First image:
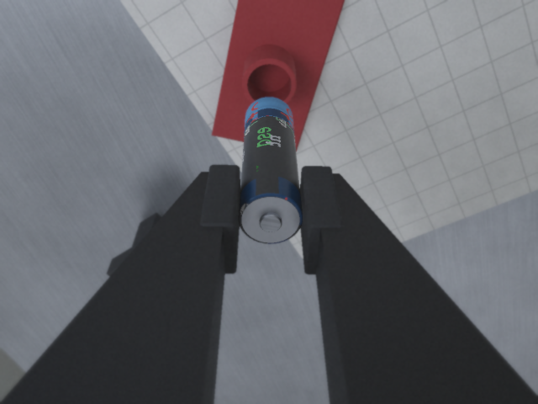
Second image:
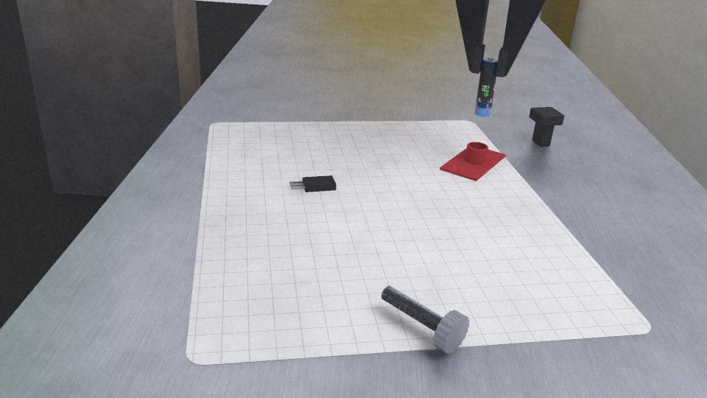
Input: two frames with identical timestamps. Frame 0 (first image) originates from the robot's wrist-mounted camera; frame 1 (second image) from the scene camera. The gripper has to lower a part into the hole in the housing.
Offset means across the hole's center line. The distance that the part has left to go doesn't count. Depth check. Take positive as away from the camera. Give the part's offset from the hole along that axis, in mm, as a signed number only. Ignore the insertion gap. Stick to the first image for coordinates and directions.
-3
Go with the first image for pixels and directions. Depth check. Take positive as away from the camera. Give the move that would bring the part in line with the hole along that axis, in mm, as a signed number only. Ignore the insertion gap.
+3
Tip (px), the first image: (268, 118)
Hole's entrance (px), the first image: (269, 85)
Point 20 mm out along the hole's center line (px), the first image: (269, 110)
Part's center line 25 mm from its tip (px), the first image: (269, 161)
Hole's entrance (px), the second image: (477, 145)
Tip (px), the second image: (482, 114)
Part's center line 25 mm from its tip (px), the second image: (486, 87)
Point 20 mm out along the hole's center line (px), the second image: (481, 125)
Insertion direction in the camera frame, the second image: [-0.05, 0.88, 0.47]
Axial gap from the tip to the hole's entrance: 32 mm
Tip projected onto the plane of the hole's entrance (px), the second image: (477, 147)
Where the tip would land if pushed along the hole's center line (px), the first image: (269, 76)
